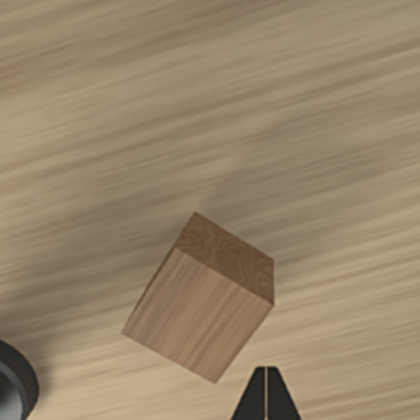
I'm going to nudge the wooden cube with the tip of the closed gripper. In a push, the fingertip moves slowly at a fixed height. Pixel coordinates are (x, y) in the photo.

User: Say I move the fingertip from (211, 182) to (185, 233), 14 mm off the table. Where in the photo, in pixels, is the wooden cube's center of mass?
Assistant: (204, 292)

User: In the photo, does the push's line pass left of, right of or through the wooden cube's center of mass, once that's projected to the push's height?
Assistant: Left of it

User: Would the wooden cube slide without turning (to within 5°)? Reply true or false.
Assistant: false
